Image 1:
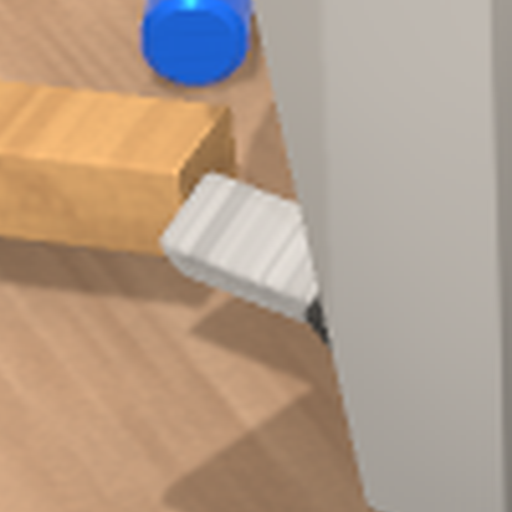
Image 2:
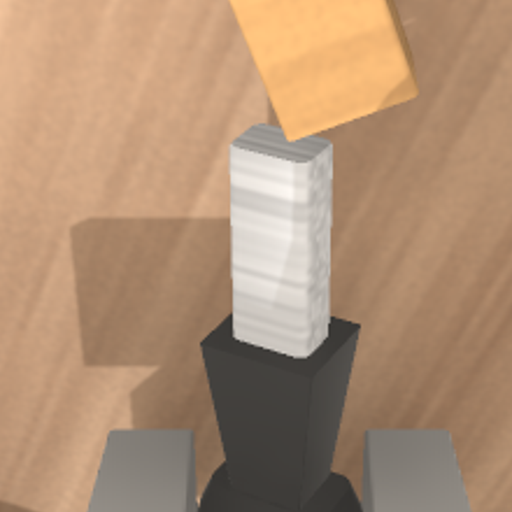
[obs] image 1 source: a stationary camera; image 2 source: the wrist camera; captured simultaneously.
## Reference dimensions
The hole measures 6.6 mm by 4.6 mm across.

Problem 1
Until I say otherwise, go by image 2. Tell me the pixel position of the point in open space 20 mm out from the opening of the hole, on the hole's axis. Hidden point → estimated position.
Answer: [439, 331]

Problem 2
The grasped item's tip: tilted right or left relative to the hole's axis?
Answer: Right

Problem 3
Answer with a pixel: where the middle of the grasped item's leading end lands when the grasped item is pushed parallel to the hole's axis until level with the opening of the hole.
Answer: [273, 125]

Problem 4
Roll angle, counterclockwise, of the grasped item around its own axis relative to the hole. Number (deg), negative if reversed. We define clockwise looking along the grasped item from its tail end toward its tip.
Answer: +28.7

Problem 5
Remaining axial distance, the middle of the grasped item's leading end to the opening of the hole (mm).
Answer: 1.4 mm

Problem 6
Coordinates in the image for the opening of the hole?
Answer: [350, 96]

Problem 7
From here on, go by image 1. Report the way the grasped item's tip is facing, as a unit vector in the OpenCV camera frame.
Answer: [-0.82, -0.21, 0.54]

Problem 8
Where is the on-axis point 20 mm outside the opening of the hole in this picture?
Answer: [488, 214]

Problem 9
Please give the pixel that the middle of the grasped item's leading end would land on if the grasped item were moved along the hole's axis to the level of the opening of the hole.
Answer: [177, 220]

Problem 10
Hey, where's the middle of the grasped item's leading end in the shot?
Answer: [196, 222]

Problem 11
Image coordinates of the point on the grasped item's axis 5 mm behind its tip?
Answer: [251, 243]

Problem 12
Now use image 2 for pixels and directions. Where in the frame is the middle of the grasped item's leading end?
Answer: [281, 142]

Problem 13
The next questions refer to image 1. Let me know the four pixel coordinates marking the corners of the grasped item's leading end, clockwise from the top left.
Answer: [209, 166], [236, 201], [183, 278], [155, 243]

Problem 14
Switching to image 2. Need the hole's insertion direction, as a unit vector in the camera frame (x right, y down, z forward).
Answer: [-0.36, -0.72, -0.59]

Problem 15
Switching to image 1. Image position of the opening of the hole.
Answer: [209, 182]

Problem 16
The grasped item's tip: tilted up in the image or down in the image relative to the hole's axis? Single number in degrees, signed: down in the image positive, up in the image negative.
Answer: -11.0

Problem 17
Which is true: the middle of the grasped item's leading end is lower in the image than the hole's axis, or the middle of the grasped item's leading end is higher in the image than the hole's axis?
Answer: Lower
